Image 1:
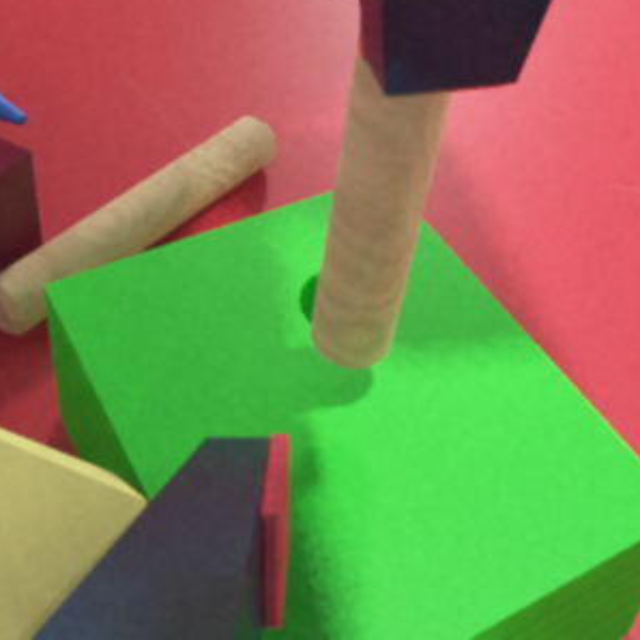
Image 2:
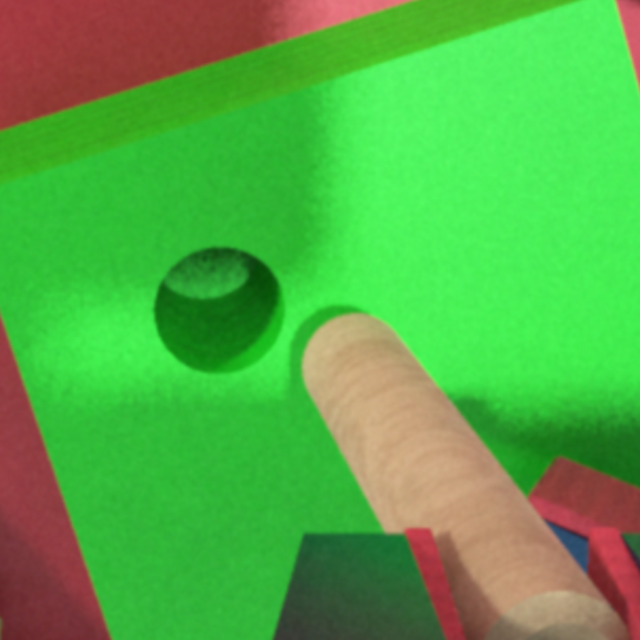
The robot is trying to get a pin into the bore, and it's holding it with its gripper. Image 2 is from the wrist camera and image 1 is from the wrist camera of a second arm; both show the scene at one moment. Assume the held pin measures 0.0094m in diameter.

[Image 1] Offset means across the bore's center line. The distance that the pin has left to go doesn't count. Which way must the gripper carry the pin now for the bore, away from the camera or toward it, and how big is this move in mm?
Away from the camera, 12 mm.

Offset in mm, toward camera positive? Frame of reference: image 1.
12 mm

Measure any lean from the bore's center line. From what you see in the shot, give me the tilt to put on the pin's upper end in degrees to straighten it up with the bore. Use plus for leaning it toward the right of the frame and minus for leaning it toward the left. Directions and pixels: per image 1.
-2.7°

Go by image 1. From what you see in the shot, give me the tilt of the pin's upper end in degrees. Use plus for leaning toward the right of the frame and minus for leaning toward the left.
2.7°

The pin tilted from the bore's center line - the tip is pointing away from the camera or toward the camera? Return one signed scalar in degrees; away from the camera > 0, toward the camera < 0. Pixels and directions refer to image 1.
2.5

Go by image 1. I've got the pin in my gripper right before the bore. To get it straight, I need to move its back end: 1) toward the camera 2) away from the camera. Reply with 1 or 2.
2

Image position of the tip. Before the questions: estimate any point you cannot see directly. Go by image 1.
(349, 342)

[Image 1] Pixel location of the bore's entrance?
(346, 301)

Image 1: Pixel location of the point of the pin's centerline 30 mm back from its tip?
(389, 148)

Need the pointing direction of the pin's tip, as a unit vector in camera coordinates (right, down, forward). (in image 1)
[-0.12, 0.76, 0.64]

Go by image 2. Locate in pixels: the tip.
(351, 360)

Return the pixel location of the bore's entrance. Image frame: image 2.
(219, 310)

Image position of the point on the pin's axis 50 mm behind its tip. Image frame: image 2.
(519, 616)

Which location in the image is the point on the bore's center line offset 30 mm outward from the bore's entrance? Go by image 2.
(247, 435)

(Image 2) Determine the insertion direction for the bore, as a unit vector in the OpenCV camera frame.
[-0.05, -0.15, 0.99]

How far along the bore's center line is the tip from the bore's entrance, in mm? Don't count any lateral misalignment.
6 mm

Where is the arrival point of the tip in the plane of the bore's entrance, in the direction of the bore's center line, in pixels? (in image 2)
(342, 339)

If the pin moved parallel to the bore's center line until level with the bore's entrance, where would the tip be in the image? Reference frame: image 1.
(345, 375)
